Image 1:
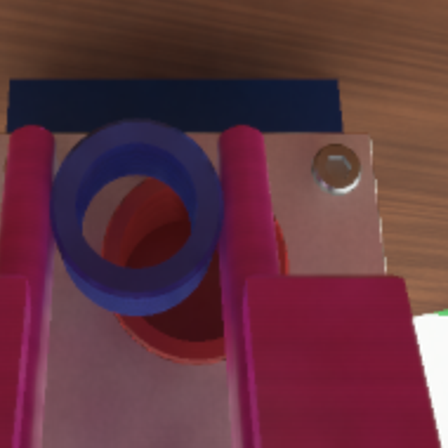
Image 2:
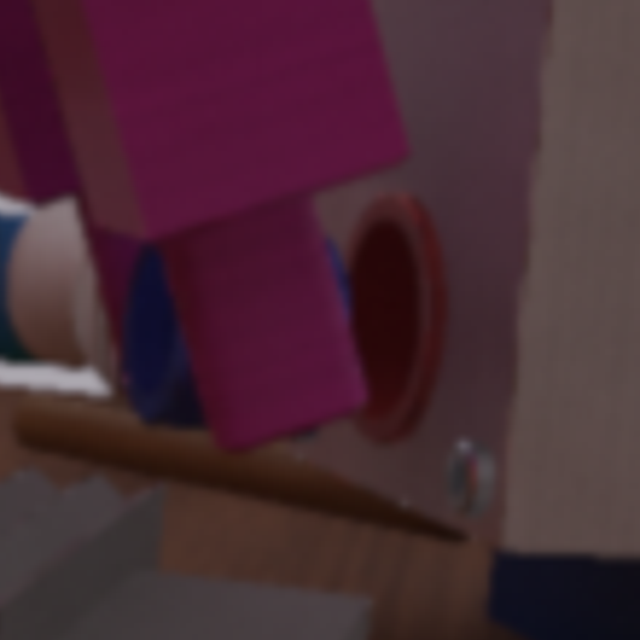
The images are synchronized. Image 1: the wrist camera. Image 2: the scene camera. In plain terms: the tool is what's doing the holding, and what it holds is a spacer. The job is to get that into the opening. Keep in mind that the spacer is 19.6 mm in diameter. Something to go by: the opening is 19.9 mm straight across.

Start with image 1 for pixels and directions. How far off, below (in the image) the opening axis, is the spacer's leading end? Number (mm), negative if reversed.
-1.4

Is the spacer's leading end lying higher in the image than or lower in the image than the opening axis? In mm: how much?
1.4 mm higher

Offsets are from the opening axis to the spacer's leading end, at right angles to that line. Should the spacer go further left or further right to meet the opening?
right

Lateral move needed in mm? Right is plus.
7.7 mm

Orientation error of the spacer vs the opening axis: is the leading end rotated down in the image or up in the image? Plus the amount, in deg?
2 deg up

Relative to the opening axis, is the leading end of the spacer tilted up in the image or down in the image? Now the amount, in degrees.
2 deg up
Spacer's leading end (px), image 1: (136, 230)
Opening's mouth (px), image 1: (194, 259)
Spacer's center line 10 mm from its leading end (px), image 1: (136, 214)
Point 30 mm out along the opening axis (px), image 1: (207, 201)
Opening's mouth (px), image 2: (380, 318)
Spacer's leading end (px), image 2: (308, 336)
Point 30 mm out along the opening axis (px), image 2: (86, 301)
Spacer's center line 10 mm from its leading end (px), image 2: (209, 327)
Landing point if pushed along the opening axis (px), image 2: (409, 342)
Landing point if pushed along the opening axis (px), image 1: (136, 248)
